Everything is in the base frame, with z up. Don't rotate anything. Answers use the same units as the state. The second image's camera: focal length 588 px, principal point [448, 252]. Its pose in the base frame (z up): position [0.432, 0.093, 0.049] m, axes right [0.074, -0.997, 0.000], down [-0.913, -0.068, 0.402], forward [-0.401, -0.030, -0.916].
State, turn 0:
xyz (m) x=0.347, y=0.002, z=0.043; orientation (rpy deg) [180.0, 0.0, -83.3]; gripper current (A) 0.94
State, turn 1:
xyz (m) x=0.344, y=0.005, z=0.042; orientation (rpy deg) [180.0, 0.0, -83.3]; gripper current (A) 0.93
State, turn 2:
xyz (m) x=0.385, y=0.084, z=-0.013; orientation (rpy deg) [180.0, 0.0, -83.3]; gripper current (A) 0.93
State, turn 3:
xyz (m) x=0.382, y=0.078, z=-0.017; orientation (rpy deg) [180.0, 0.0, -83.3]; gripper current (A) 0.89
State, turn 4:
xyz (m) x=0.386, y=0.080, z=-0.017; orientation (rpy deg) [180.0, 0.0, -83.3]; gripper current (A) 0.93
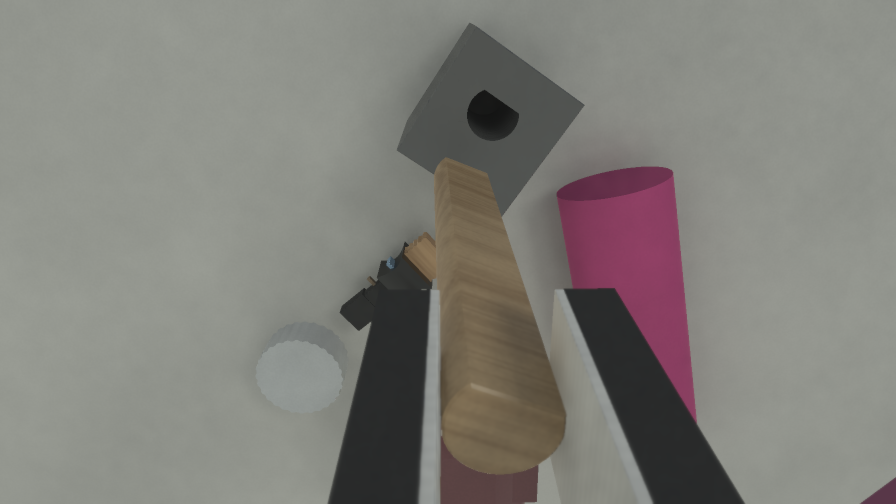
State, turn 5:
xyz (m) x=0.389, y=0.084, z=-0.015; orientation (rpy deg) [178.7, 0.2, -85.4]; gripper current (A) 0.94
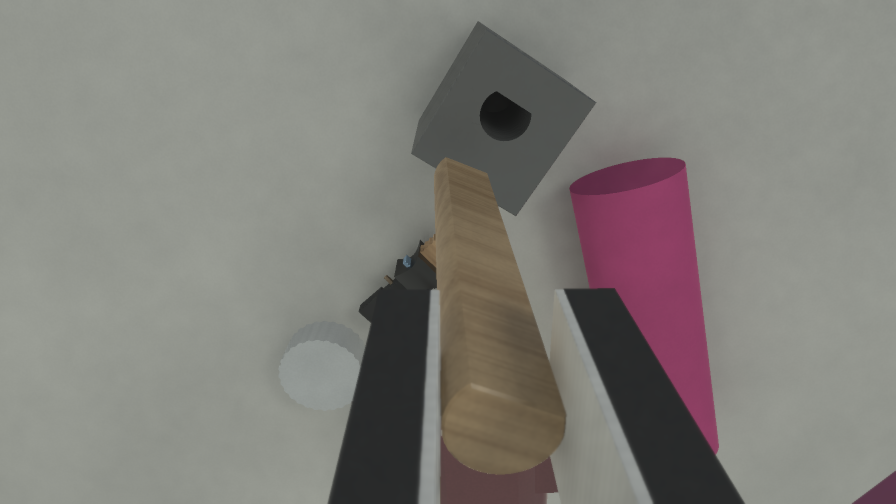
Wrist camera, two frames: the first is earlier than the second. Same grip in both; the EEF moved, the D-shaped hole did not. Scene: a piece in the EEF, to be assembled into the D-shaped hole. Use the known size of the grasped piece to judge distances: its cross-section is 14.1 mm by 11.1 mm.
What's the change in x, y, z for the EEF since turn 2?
x=0.004, y=0.000, z=-0.002

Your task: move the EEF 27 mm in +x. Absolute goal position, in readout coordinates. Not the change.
x=0.416, y=0.084, z=-0.015
